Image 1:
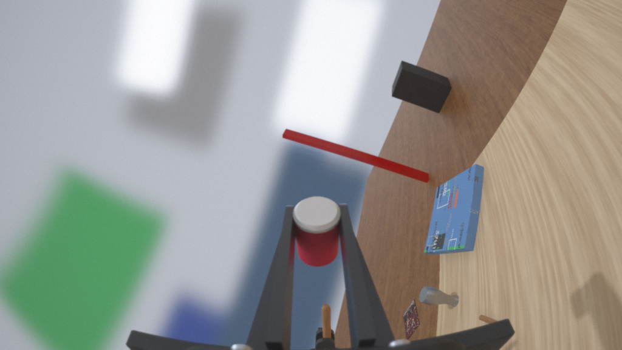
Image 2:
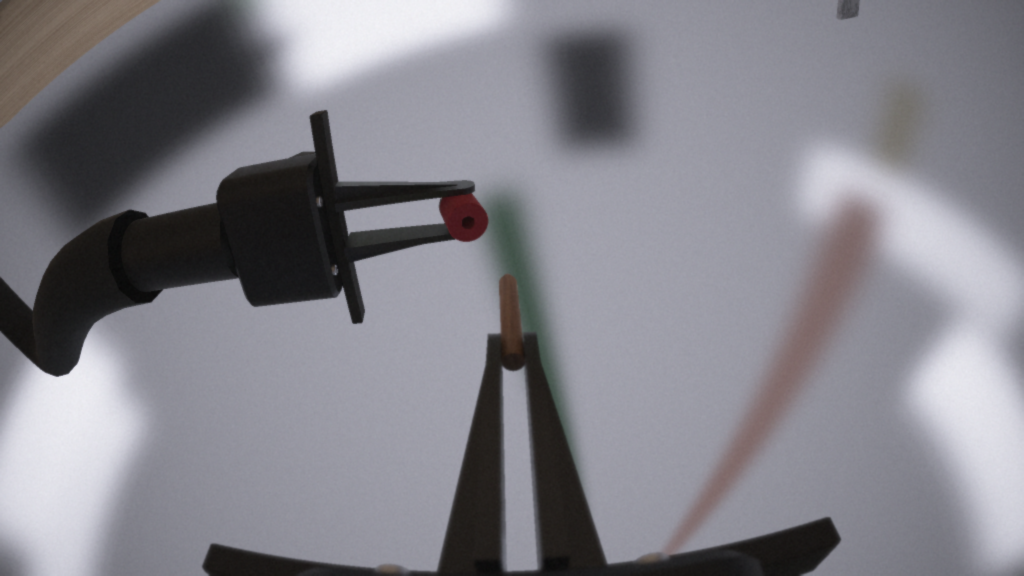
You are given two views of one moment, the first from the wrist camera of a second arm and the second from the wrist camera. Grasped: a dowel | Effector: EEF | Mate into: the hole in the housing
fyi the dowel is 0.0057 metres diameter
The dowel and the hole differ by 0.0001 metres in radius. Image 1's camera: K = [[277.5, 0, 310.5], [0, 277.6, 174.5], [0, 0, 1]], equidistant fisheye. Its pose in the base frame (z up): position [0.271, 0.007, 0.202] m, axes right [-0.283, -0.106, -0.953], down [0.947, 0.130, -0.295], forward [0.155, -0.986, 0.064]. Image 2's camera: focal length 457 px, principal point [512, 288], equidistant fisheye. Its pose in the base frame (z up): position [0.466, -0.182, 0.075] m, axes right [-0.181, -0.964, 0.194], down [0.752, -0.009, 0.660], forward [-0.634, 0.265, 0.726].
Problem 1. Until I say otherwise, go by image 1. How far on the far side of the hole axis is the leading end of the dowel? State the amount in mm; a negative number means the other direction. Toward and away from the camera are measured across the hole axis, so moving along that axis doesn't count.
0.0

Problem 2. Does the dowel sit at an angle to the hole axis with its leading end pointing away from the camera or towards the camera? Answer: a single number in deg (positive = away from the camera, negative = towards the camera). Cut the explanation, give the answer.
14.9

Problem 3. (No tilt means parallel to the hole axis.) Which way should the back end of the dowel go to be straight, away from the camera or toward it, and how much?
Away from the camera, 14.9 degrees.

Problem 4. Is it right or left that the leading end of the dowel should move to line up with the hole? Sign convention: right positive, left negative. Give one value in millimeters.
-4.1

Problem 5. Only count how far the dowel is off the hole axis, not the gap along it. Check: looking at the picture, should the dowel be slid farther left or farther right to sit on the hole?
Farther left

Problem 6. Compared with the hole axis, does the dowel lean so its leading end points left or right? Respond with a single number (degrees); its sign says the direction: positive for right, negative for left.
-1.4
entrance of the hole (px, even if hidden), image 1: [317, 250]
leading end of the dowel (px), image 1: [326, 305]
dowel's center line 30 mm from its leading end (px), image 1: [326, 331]
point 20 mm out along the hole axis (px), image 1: [318, 272]
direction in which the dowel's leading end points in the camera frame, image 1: [-0.06, -0.92, -0.39]
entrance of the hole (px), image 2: [468, 223]
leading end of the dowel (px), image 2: [507, 277]
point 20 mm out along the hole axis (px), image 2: [479, 240]
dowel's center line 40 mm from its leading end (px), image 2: [512, 354]
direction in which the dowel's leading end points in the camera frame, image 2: [-0.04, -0.49, 0.87]
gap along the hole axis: 60.3 mm
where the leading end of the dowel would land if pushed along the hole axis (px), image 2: [467, 214]
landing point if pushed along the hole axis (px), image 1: [326, 250]
